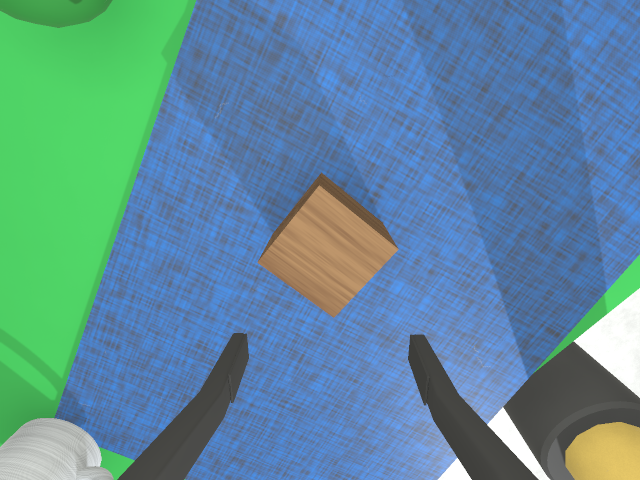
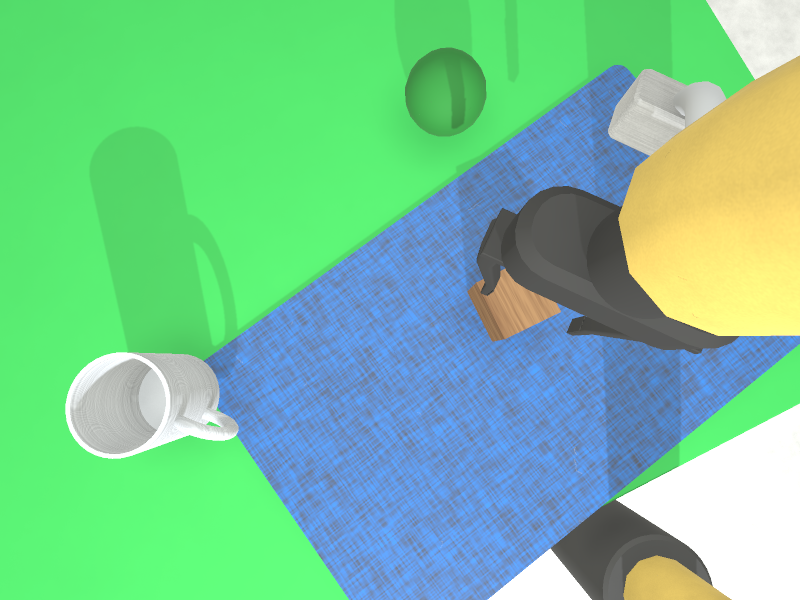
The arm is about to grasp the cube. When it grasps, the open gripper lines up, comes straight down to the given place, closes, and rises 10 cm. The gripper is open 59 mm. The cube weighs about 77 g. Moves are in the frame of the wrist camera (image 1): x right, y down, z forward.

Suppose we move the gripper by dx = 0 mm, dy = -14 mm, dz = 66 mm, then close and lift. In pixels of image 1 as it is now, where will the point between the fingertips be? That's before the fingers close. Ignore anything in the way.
(326, 283)

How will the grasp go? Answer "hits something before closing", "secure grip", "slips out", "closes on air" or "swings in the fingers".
slips out

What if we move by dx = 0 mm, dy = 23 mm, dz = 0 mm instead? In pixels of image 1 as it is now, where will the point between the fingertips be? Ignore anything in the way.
(328, 409)

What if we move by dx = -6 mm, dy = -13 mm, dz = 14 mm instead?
(312, 303)

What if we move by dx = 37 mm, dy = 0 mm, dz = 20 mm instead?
(412, 331)

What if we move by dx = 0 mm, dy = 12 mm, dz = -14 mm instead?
(329, 397)

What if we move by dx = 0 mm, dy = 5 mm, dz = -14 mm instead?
(329, 375)

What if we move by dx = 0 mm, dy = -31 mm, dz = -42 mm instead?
(332, 274)

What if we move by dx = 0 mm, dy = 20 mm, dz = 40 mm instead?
(325, 360)
